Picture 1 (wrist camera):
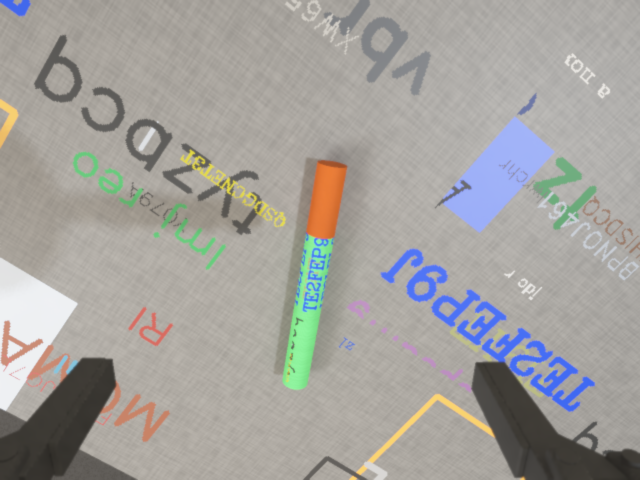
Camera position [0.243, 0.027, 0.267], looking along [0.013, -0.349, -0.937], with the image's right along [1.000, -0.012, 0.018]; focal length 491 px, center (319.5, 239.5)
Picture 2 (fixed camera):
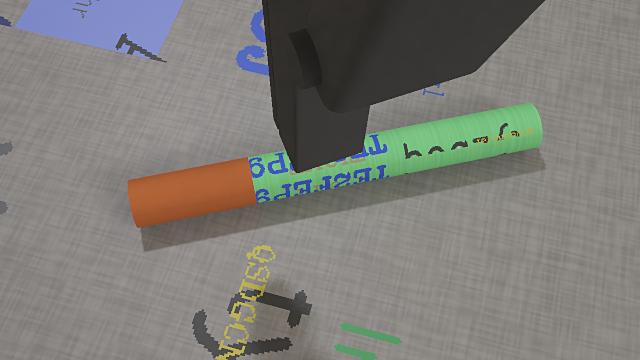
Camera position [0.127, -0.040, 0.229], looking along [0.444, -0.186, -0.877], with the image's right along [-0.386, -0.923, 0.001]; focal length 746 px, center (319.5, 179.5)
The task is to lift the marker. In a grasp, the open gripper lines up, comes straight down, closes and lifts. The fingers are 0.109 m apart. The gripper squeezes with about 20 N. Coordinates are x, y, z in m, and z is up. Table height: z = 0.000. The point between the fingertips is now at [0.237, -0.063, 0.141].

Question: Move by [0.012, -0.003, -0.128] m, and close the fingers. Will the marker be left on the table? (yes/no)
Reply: yes
